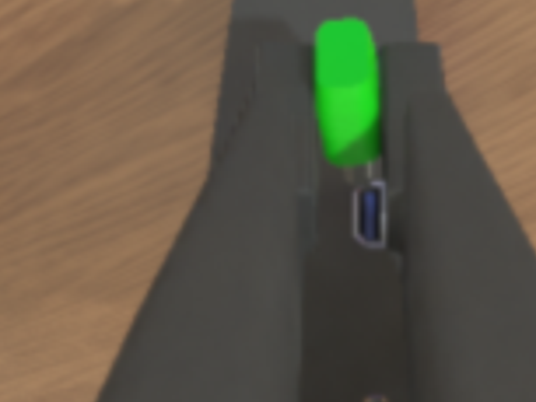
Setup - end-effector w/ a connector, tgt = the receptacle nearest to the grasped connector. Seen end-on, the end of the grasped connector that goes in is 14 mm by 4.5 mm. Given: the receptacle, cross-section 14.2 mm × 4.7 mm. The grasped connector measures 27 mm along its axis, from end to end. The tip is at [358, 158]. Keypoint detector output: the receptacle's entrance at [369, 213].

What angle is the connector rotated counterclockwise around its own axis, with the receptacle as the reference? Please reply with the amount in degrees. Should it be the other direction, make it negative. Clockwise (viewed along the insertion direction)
0

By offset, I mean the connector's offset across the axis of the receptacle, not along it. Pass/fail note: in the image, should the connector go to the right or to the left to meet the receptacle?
To the right

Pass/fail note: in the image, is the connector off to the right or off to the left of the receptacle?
Off to the left

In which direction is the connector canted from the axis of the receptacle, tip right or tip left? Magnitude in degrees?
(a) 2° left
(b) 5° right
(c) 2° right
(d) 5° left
b

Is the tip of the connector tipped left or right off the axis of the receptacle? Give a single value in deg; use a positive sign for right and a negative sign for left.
+5

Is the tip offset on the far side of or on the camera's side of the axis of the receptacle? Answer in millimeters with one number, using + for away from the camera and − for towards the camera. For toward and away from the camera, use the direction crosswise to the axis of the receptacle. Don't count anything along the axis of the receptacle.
0

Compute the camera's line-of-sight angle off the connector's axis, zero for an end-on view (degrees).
40

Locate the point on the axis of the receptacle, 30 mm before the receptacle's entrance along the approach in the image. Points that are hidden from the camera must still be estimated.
[370, 110]

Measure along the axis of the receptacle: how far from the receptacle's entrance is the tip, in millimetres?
16 mm

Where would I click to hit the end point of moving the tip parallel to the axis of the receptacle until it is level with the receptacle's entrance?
[358, 212]

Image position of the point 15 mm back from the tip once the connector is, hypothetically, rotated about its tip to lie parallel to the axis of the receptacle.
[357, 102]
